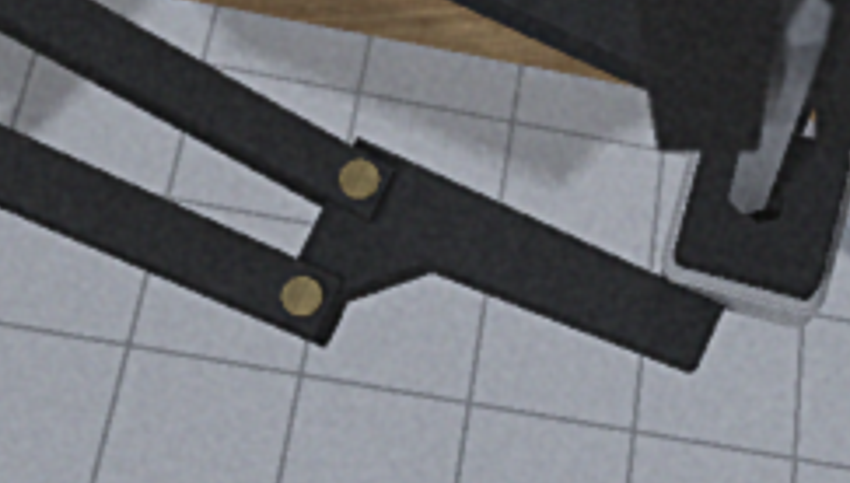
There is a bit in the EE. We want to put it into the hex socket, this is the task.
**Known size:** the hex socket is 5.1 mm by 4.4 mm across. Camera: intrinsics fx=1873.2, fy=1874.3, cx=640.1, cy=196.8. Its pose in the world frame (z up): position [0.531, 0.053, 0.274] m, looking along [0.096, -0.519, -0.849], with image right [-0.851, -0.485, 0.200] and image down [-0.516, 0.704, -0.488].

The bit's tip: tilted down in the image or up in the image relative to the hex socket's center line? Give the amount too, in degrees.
0 degrees

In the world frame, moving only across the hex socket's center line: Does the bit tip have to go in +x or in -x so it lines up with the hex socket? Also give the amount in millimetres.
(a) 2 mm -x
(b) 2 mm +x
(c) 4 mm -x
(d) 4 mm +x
a

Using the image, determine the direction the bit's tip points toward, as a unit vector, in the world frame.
[0.00, -0.40, -0.92]

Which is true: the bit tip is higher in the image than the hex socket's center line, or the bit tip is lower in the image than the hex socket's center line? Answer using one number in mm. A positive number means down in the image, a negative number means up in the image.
0

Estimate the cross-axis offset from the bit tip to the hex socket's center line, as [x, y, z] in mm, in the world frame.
[-1.6, -1.3, 0.5]
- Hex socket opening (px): (763, 202)
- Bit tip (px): (748, 194)
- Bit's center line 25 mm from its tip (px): (762, 150)
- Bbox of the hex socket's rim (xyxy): [742, 181, 785, 223]
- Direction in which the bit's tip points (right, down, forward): [0.01, 0.17, 0.99]
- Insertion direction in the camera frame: [0.01, 0.17, 0.99]
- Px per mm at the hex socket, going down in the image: 8.7

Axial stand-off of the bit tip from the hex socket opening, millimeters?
Can't tell exactly from nearly end-on: about 3 to 26 mm. A look from the side would help.
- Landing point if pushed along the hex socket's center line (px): (745, 205)
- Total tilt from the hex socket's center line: 0 degrees
